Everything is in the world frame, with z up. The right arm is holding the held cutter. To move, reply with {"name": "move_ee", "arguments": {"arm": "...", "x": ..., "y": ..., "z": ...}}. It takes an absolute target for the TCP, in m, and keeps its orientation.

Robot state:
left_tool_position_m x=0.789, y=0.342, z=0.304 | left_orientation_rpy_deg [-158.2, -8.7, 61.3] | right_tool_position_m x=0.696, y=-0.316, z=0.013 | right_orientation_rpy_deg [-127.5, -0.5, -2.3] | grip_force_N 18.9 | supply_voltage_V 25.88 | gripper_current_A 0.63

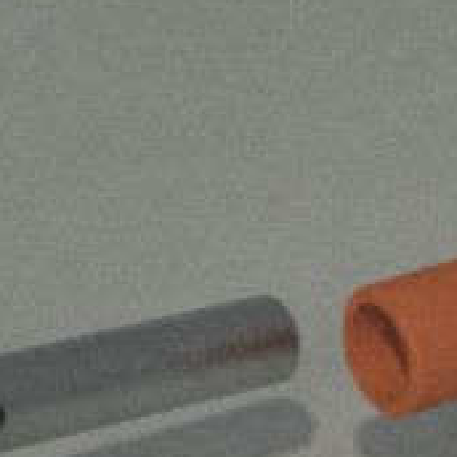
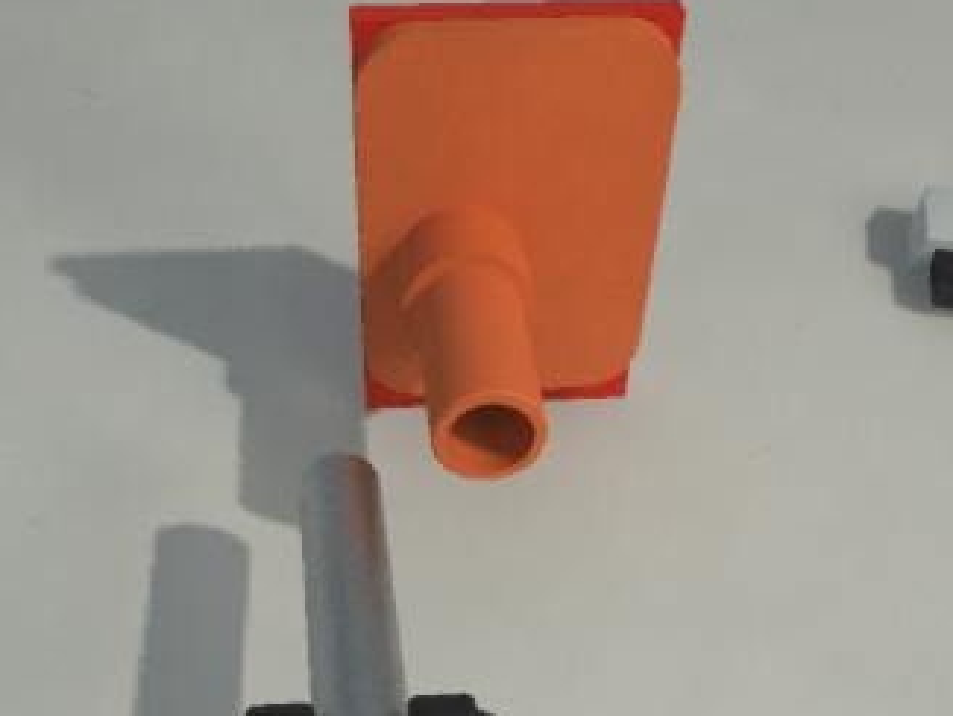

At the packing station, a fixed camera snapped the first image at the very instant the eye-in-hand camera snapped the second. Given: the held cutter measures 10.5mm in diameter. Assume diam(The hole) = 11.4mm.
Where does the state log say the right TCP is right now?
x=0.696, y=-0.316, z=0.013
